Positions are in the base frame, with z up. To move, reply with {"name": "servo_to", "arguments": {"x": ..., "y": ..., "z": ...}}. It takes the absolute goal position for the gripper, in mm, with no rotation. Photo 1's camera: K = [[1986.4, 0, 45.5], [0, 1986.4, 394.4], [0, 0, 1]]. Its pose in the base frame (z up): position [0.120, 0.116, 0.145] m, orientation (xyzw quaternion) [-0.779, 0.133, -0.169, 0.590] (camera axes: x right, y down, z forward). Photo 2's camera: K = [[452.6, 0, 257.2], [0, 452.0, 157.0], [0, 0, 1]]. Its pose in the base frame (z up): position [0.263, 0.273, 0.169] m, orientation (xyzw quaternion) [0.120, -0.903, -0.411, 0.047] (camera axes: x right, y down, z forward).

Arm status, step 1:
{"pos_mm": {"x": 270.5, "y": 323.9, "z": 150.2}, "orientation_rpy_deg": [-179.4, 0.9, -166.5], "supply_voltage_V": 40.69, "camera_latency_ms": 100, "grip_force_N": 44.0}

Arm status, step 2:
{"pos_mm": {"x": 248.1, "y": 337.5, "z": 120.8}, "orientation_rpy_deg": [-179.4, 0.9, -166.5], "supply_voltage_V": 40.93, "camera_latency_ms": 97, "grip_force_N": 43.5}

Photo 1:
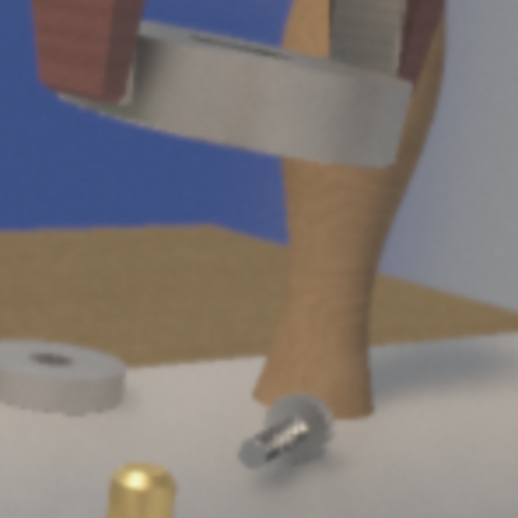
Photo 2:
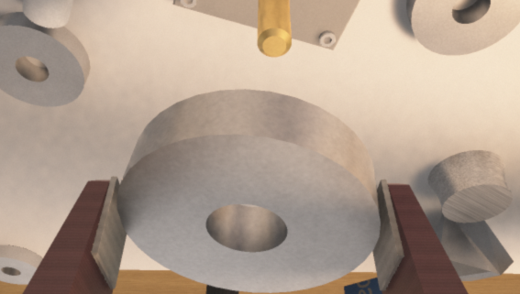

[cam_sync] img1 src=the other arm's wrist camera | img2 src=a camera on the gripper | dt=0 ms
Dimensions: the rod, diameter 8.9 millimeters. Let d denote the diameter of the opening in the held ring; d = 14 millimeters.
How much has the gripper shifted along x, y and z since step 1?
{"x": -22.4, "y": 13.6, "z": -29.4}
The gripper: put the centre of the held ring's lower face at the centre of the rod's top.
{"name": "servo_to", "arguments": {"x": 243.2, "y": 338.0, "z": 74.9}}
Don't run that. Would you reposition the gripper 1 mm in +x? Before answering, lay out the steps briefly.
Now at {"x": 248.1, "y": 337.5, "z": 120.8}
Move by {"x": 1.0, "y": 0.0, "z": 0.0}
x: 248.1 + 1.0 = 249.1
y: 337.5 + 0.0 = 337.5
z: 120.8 + 0.0 = 120.8
Answer: {"name": "servo_to", "arguments": {"x": 249.1, "y": 337.5, "z": 120.8}}
